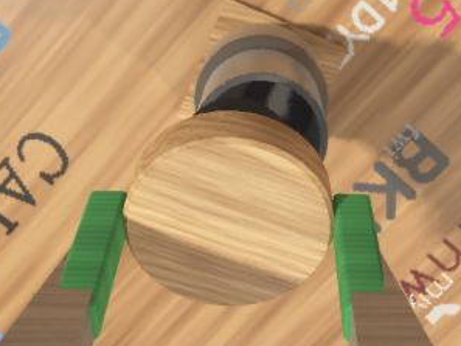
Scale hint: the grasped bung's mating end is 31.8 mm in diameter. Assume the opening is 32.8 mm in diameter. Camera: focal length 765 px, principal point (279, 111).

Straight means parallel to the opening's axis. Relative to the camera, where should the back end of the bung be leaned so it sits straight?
Toward the camera
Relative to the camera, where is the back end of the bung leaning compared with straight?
Away from the camera
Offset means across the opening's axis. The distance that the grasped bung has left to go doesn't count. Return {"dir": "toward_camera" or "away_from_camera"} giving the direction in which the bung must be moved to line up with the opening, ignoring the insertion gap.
{"dir": "away_from_camera"}
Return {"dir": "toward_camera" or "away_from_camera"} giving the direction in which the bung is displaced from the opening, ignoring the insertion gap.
{"dir": "toward_camera"}
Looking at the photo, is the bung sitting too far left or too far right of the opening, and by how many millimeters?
Too far left, 6 mm
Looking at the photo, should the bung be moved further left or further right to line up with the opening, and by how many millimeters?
Further right, 6 mm
